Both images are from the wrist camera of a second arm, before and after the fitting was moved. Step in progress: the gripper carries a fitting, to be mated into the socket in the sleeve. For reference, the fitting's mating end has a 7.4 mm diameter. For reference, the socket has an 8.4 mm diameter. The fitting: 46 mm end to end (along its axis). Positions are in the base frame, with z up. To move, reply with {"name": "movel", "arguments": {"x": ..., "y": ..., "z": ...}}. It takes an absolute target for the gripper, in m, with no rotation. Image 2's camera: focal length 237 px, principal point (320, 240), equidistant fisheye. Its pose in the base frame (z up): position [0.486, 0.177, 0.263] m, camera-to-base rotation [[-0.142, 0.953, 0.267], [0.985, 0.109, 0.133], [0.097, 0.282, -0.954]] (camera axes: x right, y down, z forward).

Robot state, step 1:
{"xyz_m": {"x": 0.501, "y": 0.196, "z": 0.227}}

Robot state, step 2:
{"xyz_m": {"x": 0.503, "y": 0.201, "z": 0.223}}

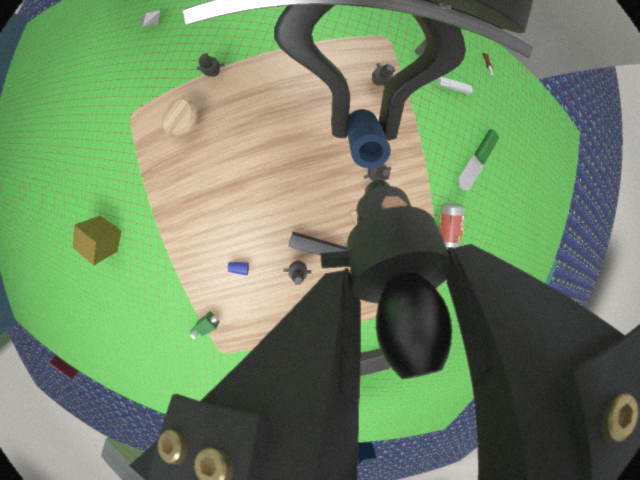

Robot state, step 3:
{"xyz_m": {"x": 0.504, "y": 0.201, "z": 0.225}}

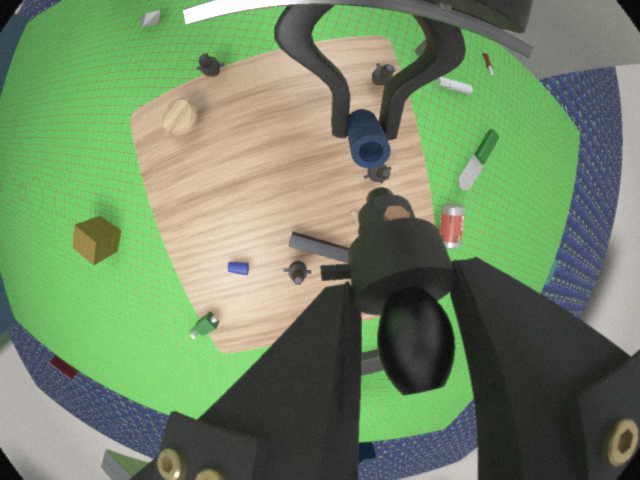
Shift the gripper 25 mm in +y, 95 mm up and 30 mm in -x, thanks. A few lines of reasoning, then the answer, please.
Now at {"x": 0.504, "y": 0.201, "z": 0.225}
Move by {"x": -0.030, "y": 0.025, "z": 0.095}
x: 0.504 - 0.030 = 0.474
y: 0.201 + 0.025 = 0.226
z: 0.225 + 0.095 = 0.320
Answer: {"name": "movel", "arguments": {"x": 0.474, "y": 0.226, "z": 0.320}}
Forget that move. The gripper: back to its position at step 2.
{"name": "movel", "arguments": {"x": 0.503, "y": 0.201, "z": 0.223}}
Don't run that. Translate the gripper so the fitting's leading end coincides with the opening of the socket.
{"name": "movel", "arguments": {"x": 0.490, "y": 0.202, "z": 0.207}}
